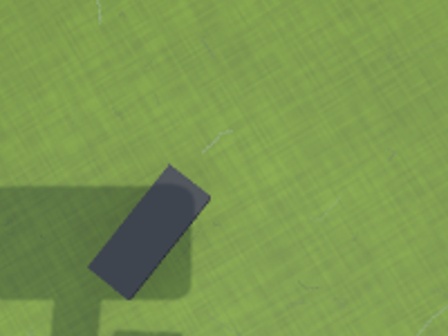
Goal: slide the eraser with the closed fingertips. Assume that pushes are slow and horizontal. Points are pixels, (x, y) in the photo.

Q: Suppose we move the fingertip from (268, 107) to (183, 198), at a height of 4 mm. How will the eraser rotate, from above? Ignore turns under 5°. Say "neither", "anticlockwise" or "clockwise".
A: neither
